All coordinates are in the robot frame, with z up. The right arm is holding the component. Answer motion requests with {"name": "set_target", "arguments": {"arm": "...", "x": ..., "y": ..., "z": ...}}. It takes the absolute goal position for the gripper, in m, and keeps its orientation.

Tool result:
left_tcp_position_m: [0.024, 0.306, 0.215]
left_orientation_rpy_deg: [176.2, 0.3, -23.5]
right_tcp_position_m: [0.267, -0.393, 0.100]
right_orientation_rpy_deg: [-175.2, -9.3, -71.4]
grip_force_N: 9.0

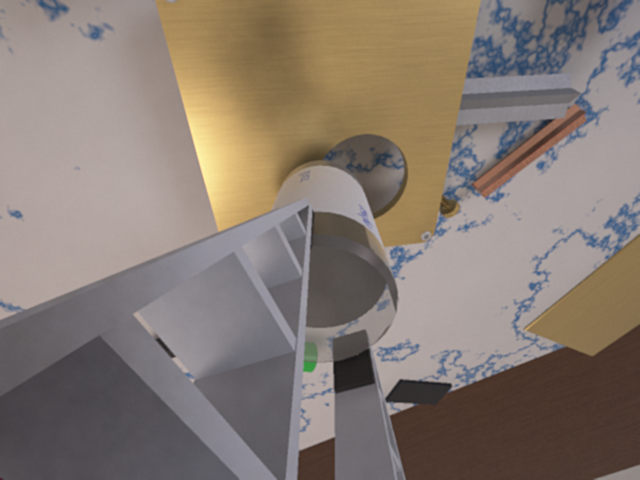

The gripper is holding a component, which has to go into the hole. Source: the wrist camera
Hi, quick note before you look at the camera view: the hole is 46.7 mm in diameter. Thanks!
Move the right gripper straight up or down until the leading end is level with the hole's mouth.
{"name": "set_target", "arguments": {"arm": "right", "x": 0.267, "y": -0.393, "z": 0.094}}
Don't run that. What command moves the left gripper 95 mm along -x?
{"name": "set_target", "arguments": {"arm": "left", "x": -0.071, "y": 0.306, "z": 0.215}}
